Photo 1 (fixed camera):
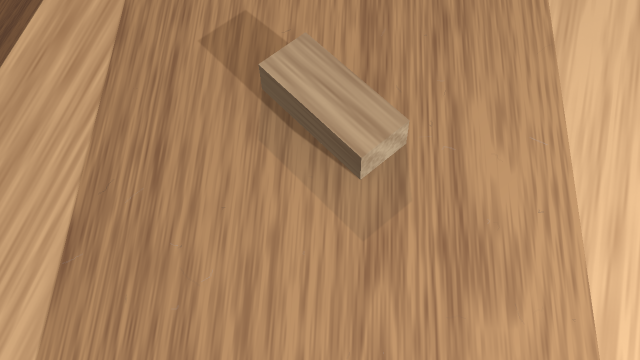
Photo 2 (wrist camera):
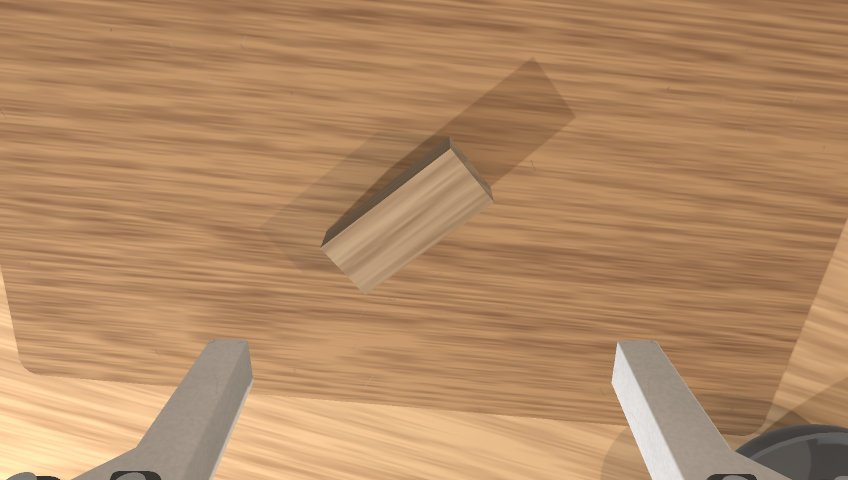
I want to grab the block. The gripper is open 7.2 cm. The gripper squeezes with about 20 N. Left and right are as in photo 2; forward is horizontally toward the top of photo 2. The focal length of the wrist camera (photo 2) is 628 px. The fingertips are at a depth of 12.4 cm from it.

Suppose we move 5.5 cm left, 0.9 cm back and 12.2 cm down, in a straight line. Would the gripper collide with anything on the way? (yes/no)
no

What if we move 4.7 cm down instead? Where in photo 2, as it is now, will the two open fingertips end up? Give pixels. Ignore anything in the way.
(297, 256) and (567, 256)

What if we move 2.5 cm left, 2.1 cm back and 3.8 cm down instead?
(204, 341) and (474, 342)

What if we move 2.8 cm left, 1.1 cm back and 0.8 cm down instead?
(138, 383) and (469, 384)

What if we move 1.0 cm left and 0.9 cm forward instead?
(196, 324) and (570, 324)

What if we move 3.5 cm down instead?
(287, 278) and (576, 279)

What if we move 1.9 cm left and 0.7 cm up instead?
(143, 381) and (523, 382)

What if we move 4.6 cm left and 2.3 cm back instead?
(50, 450) and (385, 451)
